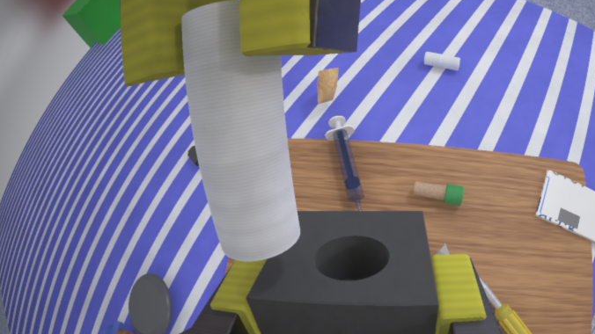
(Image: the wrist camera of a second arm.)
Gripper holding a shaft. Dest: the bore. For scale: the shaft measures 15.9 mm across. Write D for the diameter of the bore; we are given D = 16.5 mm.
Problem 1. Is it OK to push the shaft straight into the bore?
No. Move the shaft 17.8 mm to the right and 1.3 mm away from the viewer. Then slide it straight in.

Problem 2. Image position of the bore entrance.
(351, 256)

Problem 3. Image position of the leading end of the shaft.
(260, 236)

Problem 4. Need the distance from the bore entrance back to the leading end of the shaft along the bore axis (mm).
9.2

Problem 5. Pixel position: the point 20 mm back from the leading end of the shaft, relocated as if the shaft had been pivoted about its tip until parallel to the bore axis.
(240, 133)

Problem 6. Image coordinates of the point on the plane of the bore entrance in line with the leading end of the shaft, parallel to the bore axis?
(270, 273)
